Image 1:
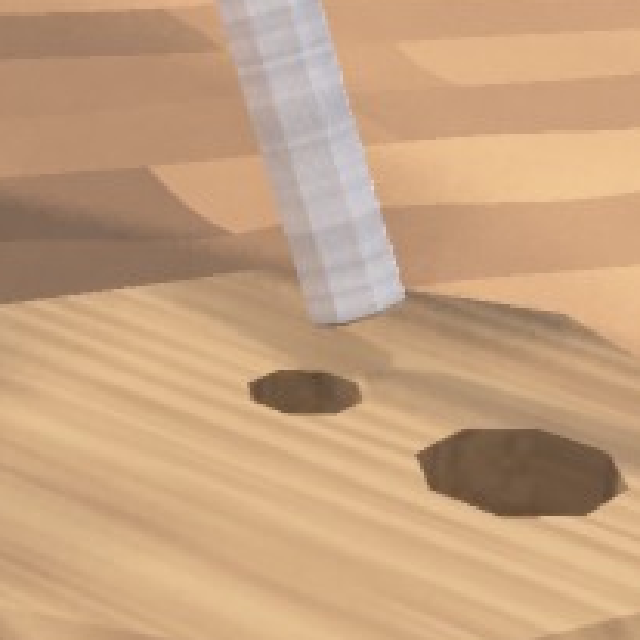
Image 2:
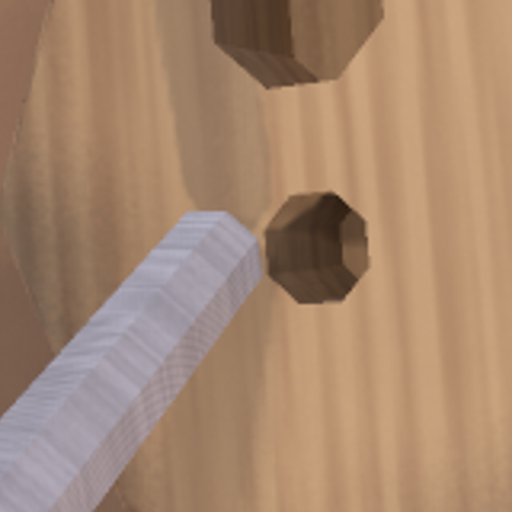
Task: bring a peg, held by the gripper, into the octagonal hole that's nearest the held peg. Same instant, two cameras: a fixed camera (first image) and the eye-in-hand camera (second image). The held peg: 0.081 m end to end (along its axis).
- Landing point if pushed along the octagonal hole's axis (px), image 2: (243, 251)
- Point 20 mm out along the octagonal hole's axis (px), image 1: (316, 200)

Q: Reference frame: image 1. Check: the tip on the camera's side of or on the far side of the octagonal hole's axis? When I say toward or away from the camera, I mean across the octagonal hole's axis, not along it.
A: Far side

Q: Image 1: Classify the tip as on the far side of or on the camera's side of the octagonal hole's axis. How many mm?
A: Far side, 6.4 mm
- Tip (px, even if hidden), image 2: (215, 254)

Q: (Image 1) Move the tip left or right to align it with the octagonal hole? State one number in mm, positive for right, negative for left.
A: -5.0

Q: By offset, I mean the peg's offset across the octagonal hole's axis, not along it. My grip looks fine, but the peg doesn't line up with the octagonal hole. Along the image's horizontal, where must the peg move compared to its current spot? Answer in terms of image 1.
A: To the left of it.
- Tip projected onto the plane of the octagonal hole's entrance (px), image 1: (356, 370)
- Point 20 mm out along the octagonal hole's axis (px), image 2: (227, 256)
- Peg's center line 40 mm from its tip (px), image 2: (47, 462)
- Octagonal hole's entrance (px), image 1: (305, 392)
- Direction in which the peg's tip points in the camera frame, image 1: [0.28, 0.93, 0.24]
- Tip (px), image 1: (360, 313)
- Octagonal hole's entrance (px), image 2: (316, 248)

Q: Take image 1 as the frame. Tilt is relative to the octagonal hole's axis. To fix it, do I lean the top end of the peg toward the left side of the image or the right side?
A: Right side

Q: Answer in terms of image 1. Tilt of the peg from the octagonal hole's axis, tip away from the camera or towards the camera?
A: Towards

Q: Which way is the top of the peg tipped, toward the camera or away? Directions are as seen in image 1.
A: away
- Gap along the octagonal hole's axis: 6.3 mm
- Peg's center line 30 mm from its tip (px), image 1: (275, 24)
